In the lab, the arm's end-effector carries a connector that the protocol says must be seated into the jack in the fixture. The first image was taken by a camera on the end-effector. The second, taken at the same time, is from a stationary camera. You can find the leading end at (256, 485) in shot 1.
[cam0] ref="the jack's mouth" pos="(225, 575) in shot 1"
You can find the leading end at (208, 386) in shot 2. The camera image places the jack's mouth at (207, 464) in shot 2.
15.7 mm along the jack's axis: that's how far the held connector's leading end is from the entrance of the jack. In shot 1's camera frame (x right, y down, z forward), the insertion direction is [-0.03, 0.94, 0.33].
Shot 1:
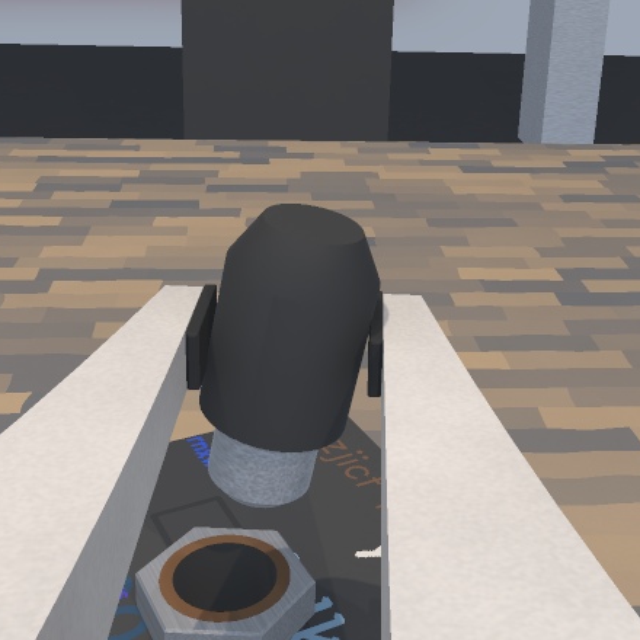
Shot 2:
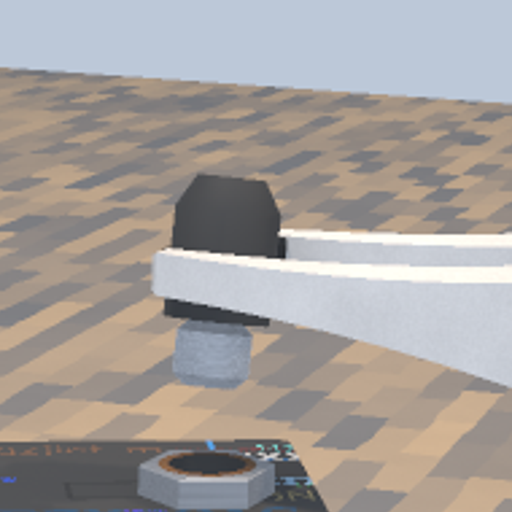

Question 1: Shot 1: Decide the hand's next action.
Swing the connector's back end 10° to the left, pivoting on its leading end. Shift the connector 5.0 mm to the left and 1.6 mm toward the viewer. Then slide it straight in.
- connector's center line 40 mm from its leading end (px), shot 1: (307, 253)
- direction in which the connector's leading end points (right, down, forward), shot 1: [-0.21, 0.92, 0.34]
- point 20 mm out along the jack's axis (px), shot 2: (210, 371)
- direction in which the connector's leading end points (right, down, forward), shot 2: [-0.11, 0.99, -0.02]
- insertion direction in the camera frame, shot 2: [-0.05, 0.99, 0.15]
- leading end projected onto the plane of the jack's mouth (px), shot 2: (206, 457)
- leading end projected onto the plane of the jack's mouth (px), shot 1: (256, 568)
